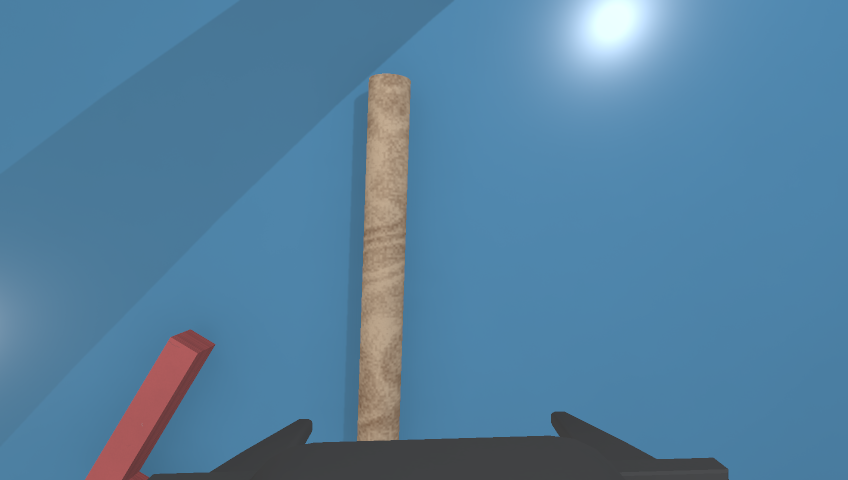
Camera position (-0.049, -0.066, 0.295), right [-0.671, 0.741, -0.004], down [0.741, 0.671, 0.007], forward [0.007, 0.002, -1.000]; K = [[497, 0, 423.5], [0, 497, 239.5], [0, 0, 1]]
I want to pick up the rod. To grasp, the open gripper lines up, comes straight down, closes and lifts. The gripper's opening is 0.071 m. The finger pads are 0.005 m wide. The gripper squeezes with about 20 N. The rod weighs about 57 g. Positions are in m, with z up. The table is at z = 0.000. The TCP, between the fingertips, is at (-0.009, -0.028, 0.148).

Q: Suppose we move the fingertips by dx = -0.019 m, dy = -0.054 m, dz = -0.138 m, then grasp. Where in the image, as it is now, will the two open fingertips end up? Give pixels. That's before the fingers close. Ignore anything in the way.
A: (320, 247) and (444, 243)

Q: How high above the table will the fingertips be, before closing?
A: 0.009 m

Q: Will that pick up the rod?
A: Yes.
